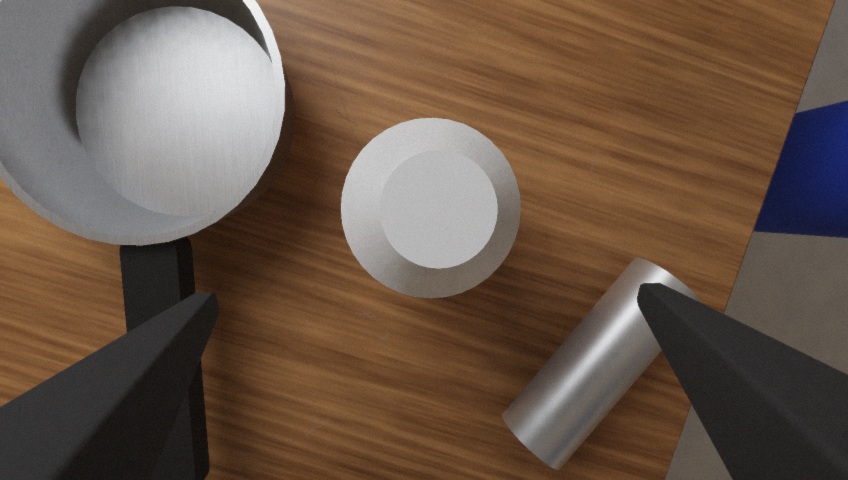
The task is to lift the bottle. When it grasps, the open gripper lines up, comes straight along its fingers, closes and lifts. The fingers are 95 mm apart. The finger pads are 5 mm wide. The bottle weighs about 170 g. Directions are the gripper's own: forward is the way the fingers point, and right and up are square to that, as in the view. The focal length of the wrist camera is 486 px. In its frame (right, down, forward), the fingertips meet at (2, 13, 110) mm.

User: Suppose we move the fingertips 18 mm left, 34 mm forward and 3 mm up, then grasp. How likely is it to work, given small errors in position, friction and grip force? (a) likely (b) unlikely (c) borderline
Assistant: c
